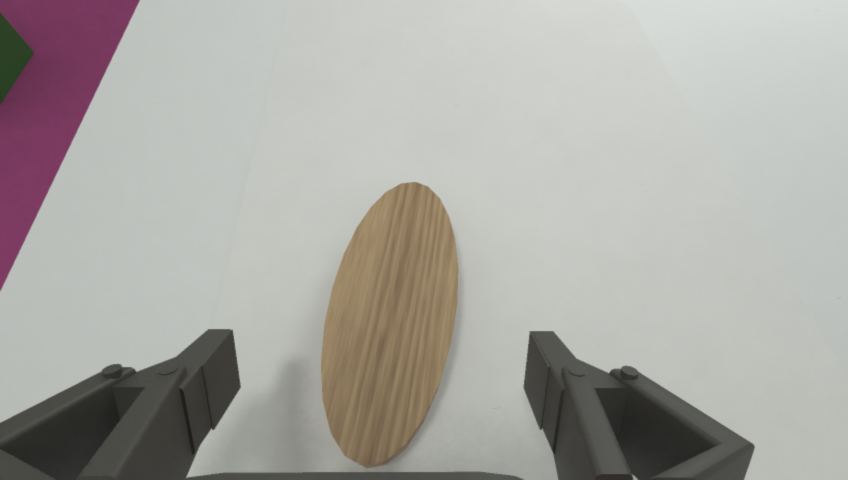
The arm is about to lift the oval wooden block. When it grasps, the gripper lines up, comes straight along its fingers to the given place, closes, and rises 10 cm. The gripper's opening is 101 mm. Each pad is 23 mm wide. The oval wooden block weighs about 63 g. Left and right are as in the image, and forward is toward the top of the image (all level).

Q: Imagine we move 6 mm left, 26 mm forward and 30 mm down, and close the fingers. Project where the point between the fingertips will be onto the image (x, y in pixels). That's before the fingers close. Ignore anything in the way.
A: (375, 319)

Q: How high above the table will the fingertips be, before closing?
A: 15 mm

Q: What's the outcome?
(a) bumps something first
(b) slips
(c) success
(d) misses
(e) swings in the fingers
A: c
